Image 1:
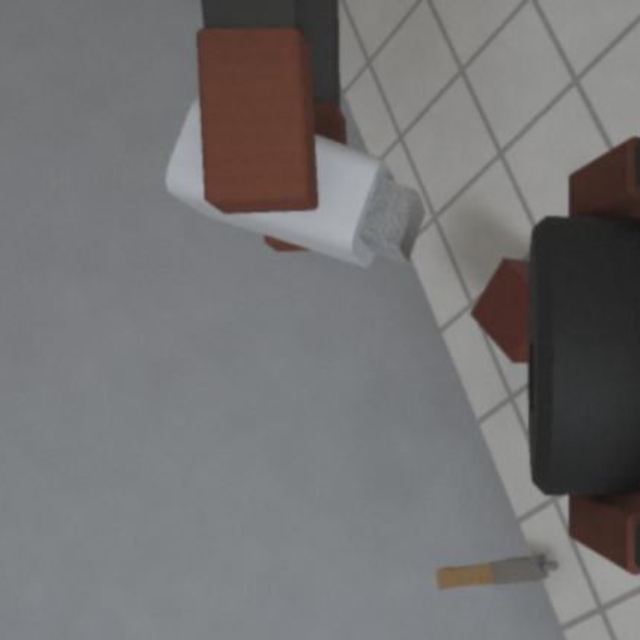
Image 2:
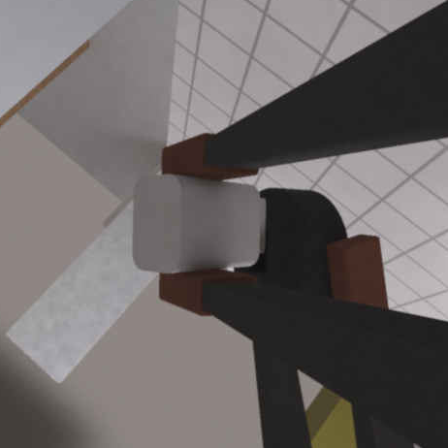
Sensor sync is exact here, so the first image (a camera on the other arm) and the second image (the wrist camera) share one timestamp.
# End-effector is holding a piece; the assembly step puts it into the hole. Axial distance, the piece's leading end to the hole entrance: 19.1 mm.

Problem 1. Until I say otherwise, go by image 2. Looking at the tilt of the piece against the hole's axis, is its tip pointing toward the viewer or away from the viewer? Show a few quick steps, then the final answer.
If it were straight, the piece would be seen about 57° from end-on
It's seen about 38° from end-on
Its back end leans 57 - 38 = 19° toward the viewer, so its tip points away from the viewer
=> away
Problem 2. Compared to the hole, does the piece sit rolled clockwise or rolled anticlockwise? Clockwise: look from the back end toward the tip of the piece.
anticlockwise
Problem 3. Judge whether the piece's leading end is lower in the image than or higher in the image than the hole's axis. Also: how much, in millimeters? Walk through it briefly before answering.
Tip at (251, 225), hole at (257, 250)
Gap along the axis ≈ 19.1 mm
Pushed straight in, it lands at (307, 226)
Its miss has a component of 24.1 px toward the top of the picture
Scale that way ≈ 3.27 px/mm
Offset = 24.1 / 3.27 = 7.4 mm
=> higher, 7.4 mm
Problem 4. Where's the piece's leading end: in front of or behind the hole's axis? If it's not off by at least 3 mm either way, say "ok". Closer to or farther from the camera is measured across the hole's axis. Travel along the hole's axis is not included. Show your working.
Image 2: tip at (251, 225), hole at (257, 250)
Image 1: tip at (413, 229), hole at (531, 378)
Let g be the gap along the axis, d the offset away from image 2's camera, and s the offset downward in image 2
s ≈ -7.4 mm
In image 2 it looks 1.7 mm out along the axis: 0.83 g + 0.56 d + 0.01 s = 1.7
In image 1 it looks -24.6 mm across the axis (down is positive): 1.0 d - 0.06 s = -24.6
Solving: g = 19.0 mm, d = -25.0 mm
=> in front
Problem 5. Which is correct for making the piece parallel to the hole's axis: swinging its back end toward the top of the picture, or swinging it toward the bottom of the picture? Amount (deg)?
up, 1°
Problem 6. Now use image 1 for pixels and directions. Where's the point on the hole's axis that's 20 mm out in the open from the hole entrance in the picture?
(400, 378)
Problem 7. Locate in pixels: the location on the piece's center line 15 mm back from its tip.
(323, 198)
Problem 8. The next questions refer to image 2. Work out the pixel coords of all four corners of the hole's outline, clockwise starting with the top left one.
(250, 226), (268, 228), (266, 275), (247, 270)
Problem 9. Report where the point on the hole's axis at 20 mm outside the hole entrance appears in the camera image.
(204, 250)
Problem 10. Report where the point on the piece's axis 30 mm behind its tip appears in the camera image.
(169, 223)
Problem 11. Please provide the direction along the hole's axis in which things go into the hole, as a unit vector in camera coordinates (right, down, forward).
[0.89, 0.03, 0.45]
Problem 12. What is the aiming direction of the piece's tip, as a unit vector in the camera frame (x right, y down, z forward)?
[0.71, 0.02, 0.71]
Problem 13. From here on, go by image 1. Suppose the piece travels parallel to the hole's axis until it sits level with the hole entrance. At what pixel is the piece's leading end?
(529, 231)
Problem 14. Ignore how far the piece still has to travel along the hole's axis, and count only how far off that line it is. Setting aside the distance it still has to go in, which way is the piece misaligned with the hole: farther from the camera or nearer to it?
Farther
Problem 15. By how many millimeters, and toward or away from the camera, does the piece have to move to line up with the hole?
11.0 mm toward the camera.
